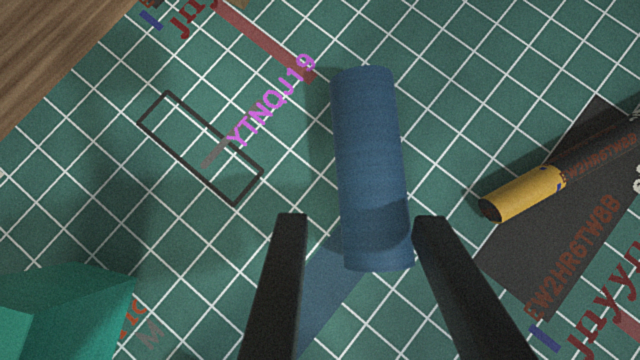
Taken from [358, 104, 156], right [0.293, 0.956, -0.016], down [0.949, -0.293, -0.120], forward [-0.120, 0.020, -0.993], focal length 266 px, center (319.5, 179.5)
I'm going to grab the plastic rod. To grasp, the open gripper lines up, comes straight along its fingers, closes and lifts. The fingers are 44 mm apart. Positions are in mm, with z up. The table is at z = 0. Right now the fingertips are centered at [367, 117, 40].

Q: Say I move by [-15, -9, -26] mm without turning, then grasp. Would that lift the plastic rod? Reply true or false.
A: false

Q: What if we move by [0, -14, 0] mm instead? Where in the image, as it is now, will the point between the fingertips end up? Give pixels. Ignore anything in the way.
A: [327, 234]

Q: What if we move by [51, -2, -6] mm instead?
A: [389, 341]

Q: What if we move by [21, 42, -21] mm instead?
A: [447, 238]

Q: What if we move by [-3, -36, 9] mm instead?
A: [271, 245]

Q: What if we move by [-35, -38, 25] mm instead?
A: [233, 162]
